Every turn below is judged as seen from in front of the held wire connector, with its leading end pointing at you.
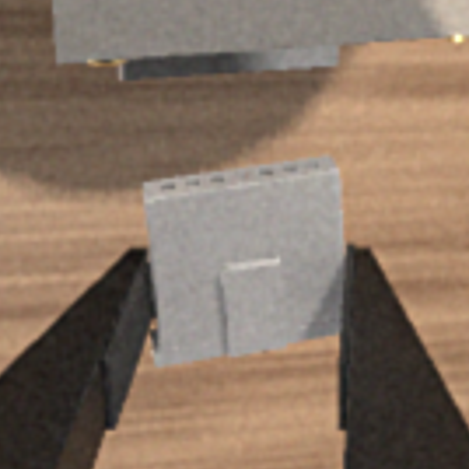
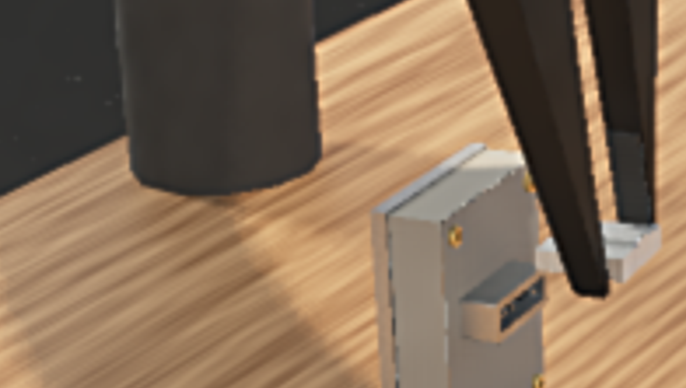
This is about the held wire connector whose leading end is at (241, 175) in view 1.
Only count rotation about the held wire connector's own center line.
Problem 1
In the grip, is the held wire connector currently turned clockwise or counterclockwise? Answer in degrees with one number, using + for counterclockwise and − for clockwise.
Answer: 14

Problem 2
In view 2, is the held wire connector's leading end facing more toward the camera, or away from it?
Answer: Away
